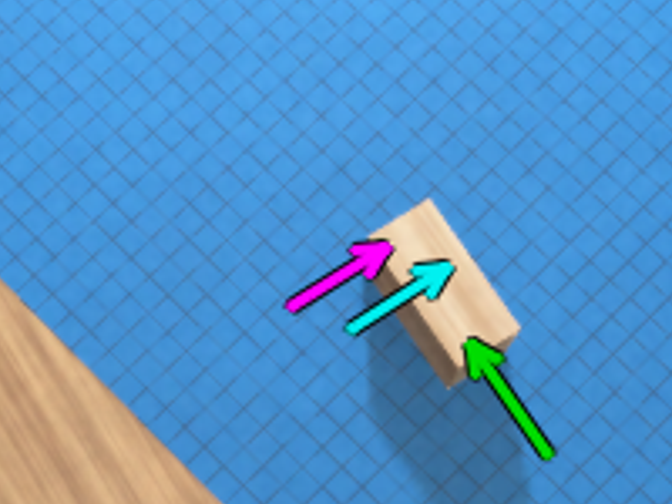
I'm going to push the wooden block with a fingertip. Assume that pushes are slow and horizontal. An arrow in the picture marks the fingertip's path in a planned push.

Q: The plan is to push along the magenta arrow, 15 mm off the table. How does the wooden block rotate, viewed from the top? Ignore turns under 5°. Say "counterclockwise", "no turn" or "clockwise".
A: clockwise
